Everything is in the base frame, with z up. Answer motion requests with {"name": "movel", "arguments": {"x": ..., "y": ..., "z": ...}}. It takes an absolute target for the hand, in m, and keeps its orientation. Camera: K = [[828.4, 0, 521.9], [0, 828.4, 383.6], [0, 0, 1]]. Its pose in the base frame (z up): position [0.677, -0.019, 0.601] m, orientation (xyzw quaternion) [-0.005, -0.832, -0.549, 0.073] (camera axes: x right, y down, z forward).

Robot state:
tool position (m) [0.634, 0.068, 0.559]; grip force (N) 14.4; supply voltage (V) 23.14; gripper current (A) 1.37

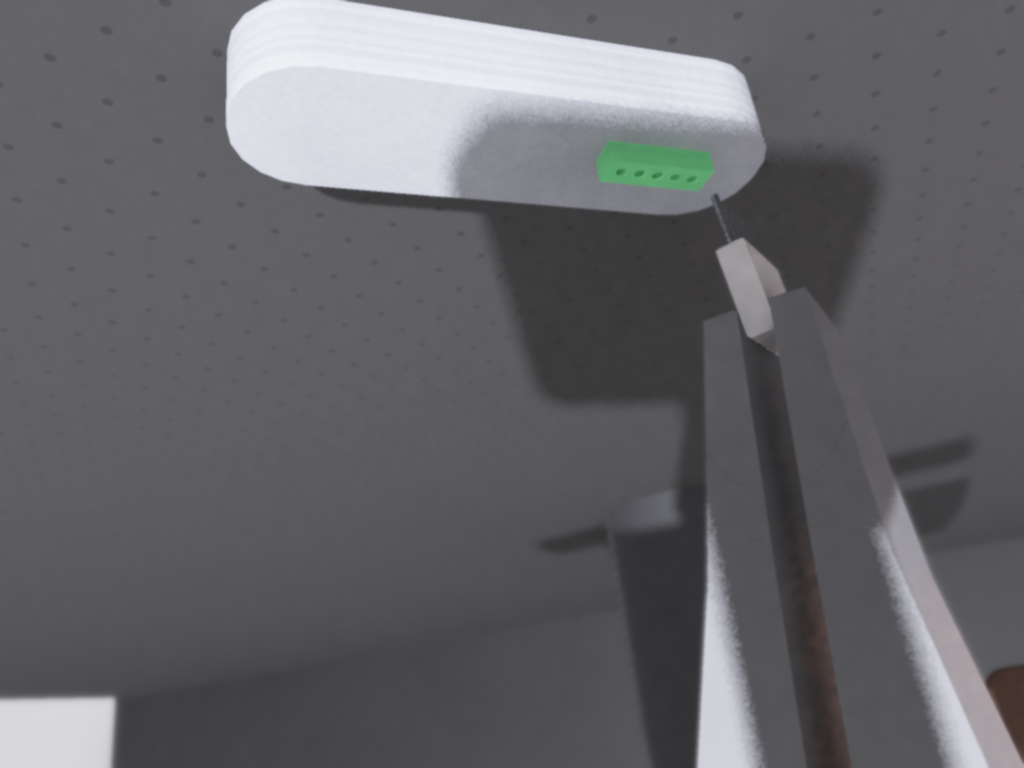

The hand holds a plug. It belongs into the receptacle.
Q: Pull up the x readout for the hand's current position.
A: 0.634 m
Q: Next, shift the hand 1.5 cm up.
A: {"name": "movel", "arguments": {"x": 0.634, "y": 0.068, "z": 0.574}}
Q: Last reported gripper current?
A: 1.37 A
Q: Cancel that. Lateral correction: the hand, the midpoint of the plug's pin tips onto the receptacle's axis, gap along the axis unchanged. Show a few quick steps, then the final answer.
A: Now at [0.634, 0.068, 0.559]
Move by [0.009, -0.002, 0.000]
x: 0.634 + 0.009 = 0.643
y: 0.068 - 0.002 = 0.066
z: 0.559 + 0.000 = 0.559
Final answer: {"name": "movel", "arguments": {"x": 0.643, "y": 0.066, "z": 0.559}}
